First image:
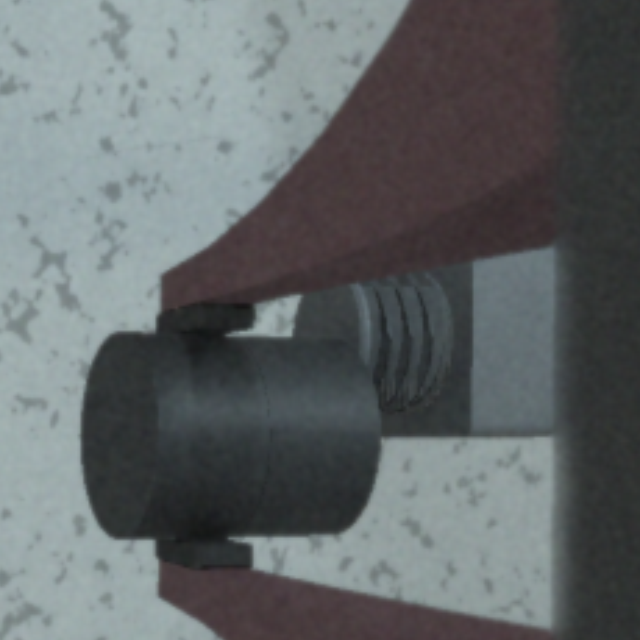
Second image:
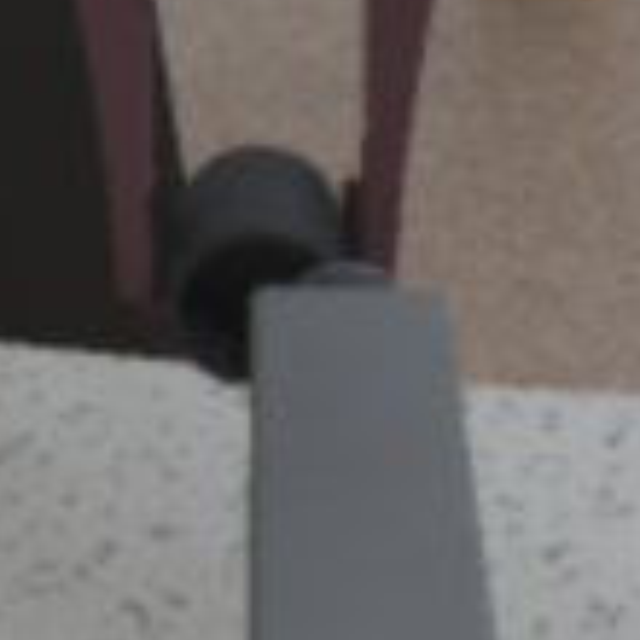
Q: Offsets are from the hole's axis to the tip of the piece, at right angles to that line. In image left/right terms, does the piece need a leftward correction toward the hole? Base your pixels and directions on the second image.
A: Yes
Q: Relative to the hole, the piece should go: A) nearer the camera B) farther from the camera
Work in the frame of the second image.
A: A
